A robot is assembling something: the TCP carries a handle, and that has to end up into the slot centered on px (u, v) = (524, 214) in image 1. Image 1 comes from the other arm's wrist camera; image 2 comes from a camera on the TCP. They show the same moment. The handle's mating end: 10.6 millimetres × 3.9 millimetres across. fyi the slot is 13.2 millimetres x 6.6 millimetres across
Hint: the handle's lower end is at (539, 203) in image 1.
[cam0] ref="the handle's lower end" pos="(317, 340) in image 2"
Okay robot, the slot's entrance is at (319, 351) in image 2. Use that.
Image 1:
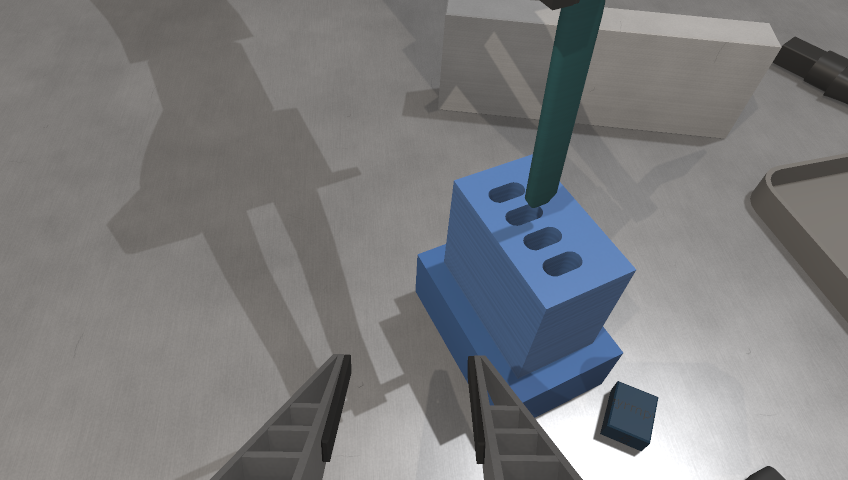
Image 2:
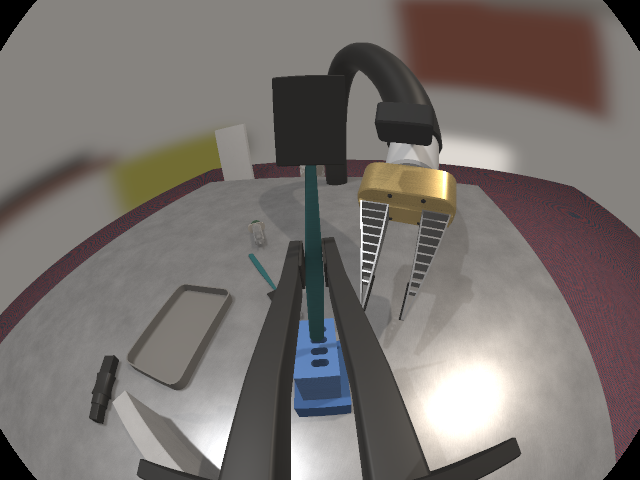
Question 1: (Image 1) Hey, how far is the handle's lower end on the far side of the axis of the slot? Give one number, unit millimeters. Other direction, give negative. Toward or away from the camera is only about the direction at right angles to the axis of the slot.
-2.4

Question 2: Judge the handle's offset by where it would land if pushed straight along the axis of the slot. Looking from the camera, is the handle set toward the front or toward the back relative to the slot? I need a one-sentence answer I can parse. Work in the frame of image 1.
It is set toward the front.

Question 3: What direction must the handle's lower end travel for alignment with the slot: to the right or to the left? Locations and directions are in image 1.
Left

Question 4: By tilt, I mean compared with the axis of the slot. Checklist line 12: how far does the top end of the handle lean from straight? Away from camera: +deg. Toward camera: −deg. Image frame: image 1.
-3°

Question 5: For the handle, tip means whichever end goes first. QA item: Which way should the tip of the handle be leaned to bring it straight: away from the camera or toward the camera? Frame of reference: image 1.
The tip should be leaned 3° toward the camera.

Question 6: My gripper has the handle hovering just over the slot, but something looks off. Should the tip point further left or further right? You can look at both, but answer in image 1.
Further left.

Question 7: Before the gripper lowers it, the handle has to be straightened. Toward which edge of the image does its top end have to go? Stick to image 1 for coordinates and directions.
Right
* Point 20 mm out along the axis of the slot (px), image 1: (536, 170)
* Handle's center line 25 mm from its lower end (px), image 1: (552, 143)
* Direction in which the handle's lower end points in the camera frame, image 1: [0.02, 0.59, 0.81]
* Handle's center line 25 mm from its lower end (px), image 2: (316, 318)
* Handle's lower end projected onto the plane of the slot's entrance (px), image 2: (318, 346)
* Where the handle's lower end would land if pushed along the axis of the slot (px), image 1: (533, 222)
